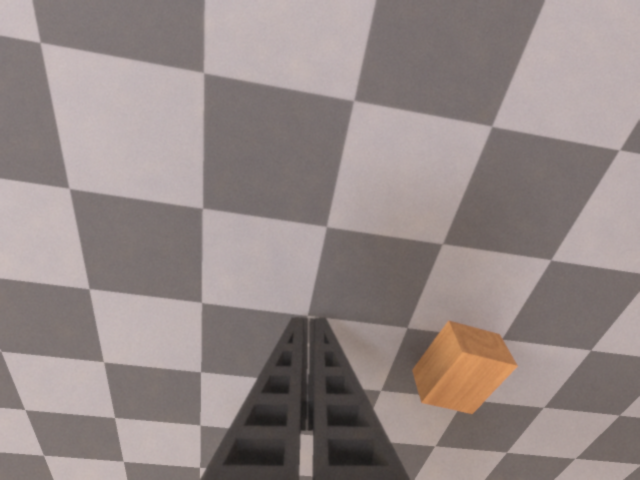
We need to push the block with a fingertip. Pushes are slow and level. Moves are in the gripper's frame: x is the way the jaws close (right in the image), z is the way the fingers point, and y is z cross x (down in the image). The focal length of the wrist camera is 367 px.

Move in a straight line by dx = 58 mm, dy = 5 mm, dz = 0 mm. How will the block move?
It slides, and turns clockwise by about 40° (seen from above).
